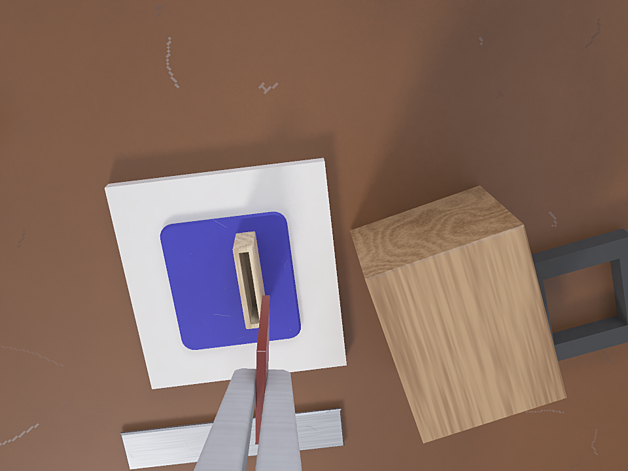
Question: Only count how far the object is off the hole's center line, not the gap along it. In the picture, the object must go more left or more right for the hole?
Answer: More left
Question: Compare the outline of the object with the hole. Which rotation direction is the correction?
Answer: Counterclockwise
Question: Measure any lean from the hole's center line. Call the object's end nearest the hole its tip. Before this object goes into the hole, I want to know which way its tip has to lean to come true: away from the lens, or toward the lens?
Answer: Toward the lens
